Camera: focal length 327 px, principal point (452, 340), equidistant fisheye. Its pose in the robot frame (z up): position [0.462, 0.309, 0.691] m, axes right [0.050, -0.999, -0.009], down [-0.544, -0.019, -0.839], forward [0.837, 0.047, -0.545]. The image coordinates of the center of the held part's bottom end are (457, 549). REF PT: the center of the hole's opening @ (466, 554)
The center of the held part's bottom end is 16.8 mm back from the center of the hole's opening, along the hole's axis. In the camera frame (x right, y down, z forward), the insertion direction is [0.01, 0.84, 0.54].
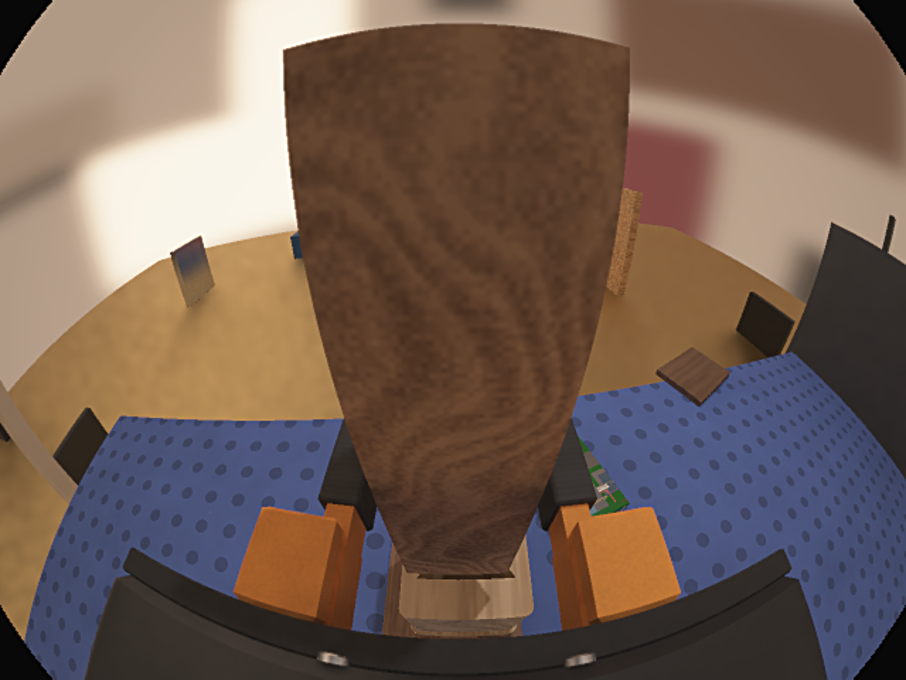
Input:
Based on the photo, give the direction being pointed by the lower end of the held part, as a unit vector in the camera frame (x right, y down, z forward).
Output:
[0.01, 0.84, 0.55]
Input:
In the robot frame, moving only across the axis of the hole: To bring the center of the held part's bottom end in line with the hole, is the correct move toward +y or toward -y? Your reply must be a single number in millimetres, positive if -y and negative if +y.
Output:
+3.7
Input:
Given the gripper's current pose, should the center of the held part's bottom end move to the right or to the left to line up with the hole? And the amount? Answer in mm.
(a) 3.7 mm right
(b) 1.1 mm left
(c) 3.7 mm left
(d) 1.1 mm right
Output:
a
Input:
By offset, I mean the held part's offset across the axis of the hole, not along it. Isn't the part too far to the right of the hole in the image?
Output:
No
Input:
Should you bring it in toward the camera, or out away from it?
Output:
Out away from it
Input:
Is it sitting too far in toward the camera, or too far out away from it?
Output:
Too far in toward the camera
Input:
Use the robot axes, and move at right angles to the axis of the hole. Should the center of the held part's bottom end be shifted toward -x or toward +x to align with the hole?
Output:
+x
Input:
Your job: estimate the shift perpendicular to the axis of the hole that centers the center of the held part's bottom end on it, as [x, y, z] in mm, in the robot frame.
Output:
[3.6, -3.7, 0.0]
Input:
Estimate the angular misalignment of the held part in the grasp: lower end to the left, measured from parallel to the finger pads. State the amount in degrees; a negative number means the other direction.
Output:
0
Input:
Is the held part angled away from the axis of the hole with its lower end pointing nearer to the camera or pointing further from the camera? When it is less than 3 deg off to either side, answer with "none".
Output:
none
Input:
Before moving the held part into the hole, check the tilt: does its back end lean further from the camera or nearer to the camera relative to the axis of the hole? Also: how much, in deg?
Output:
0 deg
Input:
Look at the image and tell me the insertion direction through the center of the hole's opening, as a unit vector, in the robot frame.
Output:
[0.00, 0.00, -1.00]
